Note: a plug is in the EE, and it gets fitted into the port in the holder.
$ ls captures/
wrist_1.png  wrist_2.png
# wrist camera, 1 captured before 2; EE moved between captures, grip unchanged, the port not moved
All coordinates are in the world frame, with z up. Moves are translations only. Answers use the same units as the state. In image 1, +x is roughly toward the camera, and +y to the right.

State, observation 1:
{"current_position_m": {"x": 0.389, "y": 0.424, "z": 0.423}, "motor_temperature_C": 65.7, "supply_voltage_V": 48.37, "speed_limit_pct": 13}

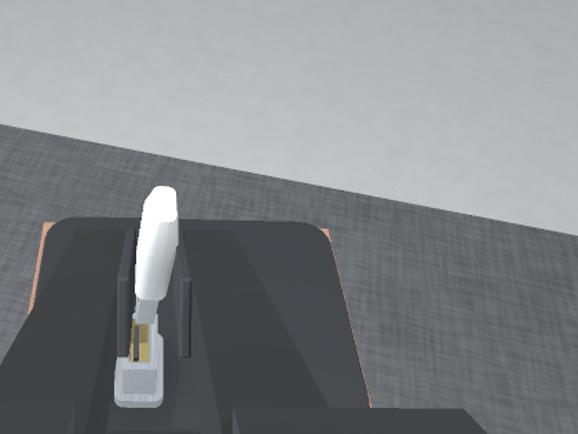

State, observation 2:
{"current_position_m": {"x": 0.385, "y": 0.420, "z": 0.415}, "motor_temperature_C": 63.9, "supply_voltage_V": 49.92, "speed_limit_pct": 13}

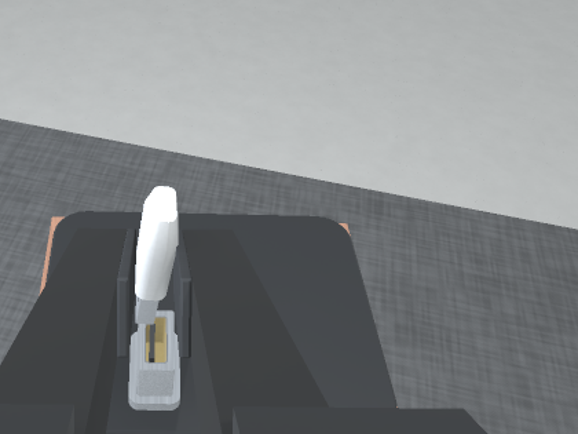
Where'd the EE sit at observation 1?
{"x": 0.389, "y": 0.424, "z": 0.423}
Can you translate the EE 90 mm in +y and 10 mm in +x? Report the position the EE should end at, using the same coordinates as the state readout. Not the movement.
{"x": 0.395, "y": 0.510, "z": 0.415}
